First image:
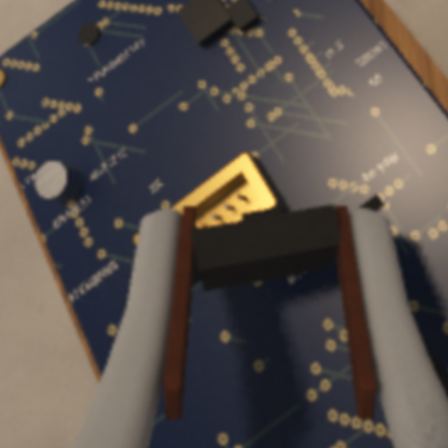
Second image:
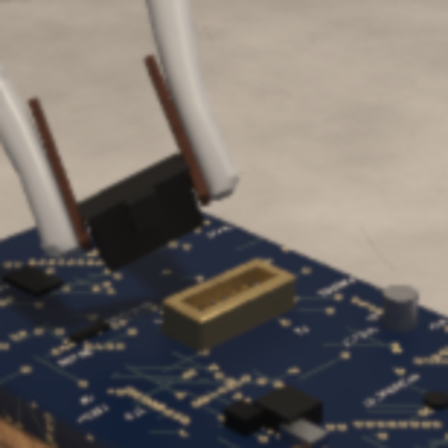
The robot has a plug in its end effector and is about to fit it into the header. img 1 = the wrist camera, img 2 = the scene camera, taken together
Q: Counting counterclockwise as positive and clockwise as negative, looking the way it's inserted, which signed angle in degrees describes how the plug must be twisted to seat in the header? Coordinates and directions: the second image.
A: 21°
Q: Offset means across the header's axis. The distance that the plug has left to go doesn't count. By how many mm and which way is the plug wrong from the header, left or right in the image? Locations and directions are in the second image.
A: 15 mm left
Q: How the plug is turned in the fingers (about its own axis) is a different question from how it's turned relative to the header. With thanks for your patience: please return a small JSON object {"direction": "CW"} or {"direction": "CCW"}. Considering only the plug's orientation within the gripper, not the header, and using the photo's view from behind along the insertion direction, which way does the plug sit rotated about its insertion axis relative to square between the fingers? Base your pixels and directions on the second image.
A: {"direction": "CCW"}
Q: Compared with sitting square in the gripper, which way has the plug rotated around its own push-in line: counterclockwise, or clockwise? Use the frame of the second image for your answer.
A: It has rotated counterclockwise, by 10 degrees.
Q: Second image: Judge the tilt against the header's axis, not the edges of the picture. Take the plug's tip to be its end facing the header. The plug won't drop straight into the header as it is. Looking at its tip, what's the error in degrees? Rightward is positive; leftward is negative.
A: +15°
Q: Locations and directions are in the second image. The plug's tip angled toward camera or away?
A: away
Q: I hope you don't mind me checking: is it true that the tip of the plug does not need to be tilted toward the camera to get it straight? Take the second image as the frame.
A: No
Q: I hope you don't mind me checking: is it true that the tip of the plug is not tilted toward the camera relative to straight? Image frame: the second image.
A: Yes
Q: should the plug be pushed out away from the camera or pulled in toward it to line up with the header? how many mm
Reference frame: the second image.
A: pulled in toward the camera, 4 mm
